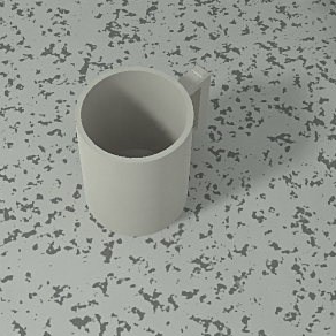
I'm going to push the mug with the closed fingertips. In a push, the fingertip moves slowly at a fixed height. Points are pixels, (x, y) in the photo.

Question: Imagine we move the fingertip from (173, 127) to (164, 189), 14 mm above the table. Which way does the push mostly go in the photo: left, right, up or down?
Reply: down

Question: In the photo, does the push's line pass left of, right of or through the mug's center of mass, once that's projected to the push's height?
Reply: Right of it

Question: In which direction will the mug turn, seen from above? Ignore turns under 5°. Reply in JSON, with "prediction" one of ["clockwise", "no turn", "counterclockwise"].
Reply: {"prediction": "clockwise"}
